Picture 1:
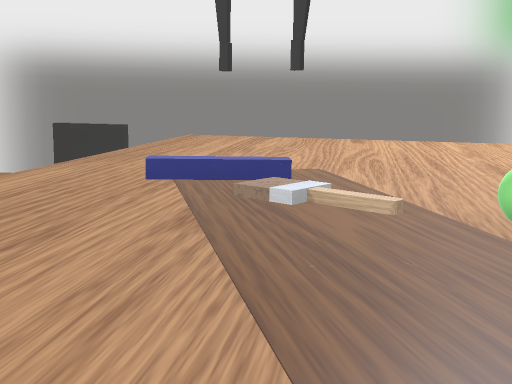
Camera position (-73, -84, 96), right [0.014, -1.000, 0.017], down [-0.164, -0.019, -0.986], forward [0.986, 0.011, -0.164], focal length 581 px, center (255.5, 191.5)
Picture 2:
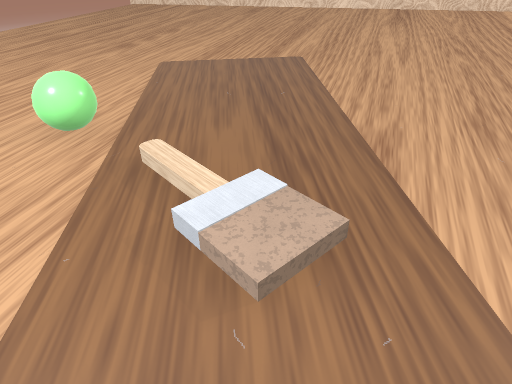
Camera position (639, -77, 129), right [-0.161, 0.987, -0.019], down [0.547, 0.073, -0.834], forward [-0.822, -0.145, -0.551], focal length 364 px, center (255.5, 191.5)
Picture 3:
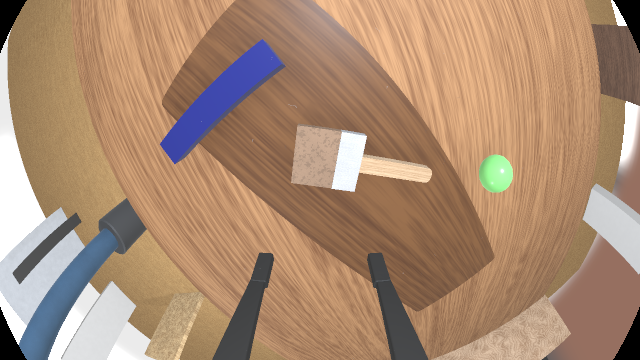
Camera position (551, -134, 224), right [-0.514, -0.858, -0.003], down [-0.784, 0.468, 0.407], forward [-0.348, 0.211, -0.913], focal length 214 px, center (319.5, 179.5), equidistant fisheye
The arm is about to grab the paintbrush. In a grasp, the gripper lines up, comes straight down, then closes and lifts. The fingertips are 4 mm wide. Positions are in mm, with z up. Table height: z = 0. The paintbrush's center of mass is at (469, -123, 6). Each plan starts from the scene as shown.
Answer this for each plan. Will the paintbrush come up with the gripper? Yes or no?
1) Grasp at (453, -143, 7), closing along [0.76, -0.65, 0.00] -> Yes
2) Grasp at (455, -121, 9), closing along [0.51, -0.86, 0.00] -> Yes
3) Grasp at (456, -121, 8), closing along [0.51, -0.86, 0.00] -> Yes
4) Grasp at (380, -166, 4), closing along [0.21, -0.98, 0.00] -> No
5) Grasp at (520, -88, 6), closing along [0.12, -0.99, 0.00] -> No
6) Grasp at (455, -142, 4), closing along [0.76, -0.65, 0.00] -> Yes
